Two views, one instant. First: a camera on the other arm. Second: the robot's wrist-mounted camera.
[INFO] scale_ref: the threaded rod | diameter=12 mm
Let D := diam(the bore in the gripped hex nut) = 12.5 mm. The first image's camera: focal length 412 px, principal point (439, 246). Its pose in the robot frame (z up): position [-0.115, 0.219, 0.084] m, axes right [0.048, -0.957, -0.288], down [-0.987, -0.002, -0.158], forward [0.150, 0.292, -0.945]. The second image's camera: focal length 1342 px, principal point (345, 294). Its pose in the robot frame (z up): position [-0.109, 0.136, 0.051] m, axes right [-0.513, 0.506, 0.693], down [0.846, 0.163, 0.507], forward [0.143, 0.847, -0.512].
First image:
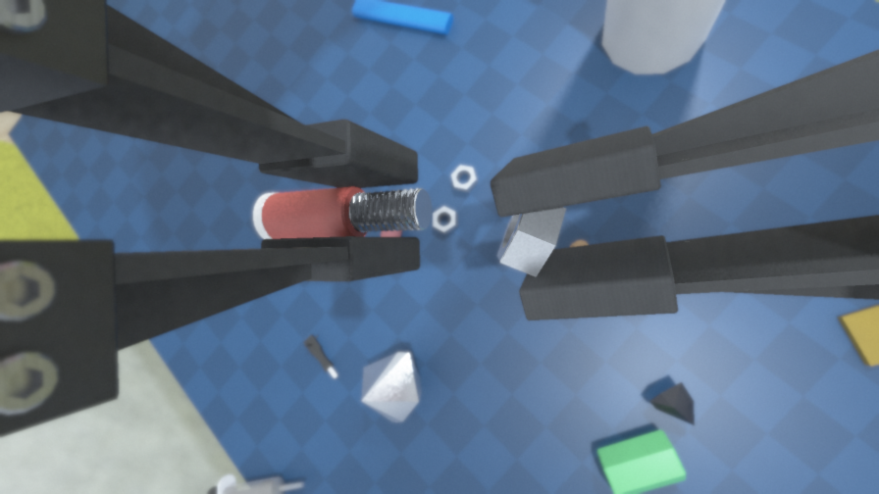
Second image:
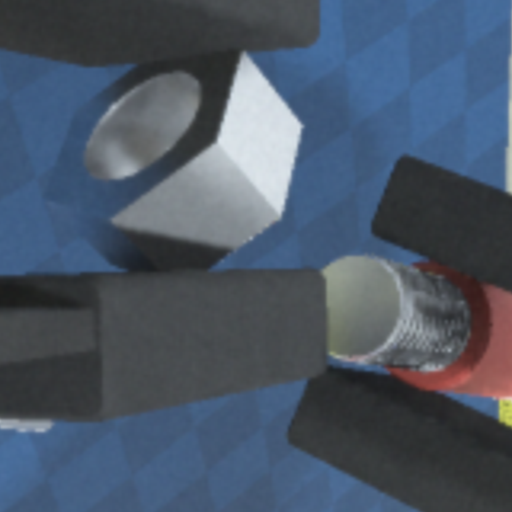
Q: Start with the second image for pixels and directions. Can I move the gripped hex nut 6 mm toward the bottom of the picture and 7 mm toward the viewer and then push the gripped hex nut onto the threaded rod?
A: No. Tilt the gripped hex nut's tail end 25.8° toward the bottom of the picture and 19.1° toward the viewer, pivoting on its leading end. Then make that move, and slide it straight on.
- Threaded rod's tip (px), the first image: (424, 209)
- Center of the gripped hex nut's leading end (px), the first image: (511, 226)
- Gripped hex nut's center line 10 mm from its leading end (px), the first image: (546, 240)
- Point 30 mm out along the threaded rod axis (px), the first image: (533, 202)
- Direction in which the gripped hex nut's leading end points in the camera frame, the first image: [-0.93, -0.38, 0.01]
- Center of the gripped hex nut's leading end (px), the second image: (207, 198)
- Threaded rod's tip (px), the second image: (353, 306)
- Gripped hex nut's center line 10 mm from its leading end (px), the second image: (143, 126)
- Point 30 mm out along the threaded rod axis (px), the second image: (206, 272)
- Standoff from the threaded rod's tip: 23 mm
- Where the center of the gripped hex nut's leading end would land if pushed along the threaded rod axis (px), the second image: (315, 233)
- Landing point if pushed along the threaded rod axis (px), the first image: (435, 229)
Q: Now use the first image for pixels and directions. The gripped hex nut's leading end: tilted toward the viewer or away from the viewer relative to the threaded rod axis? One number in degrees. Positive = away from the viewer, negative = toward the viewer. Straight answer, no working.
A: -20.6
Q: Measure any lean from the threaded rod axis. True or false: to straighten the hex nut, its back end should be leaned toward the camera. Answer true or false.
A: true
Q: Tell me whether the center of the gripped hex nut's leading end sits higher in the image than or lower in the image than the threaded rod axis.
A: Lower
